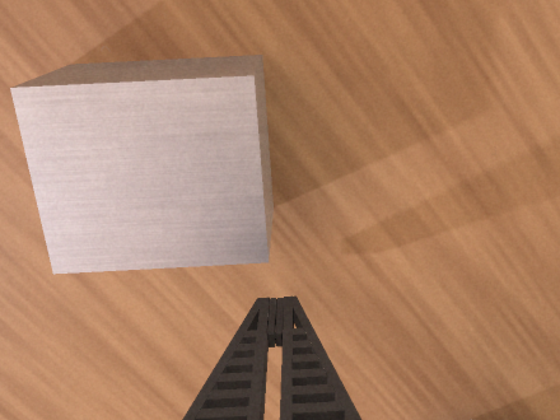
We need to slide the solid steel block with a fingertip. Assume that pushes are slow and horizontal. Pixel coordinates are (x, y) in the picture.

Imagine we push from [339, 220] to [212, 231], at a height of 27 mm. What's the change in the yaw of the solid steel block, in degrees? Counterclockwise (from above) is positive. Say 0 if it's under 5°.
-19
